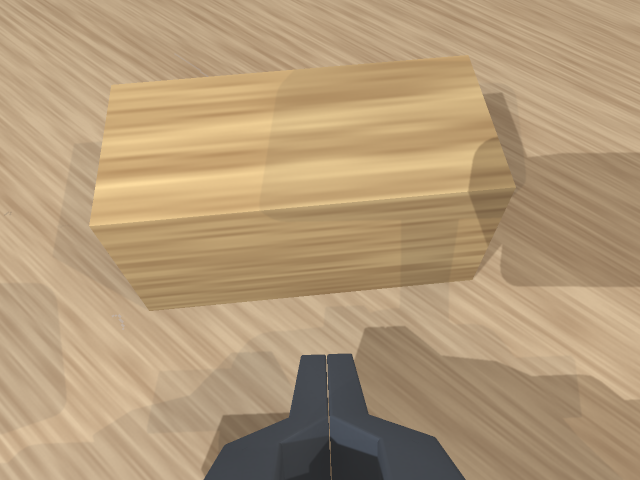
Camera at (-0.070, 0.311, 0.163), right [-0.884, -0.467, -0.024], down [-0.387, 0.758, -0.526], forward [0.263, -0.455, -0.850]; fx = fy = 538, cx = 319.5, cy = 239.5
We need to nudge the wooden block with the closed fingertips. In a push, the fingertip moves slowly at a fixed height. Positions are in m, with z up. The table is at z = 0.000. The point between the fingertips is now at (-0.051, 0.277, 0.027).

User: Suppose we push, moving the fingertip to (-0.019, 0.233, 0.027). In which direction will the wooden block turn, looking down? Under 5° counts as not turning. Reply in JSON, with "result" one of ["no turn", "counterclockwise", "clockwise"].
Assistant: {"result": "no turn"}

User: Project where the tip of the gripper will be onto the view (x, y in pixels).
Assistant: (303, 214)

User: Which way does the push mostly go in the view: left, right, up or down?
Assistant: up
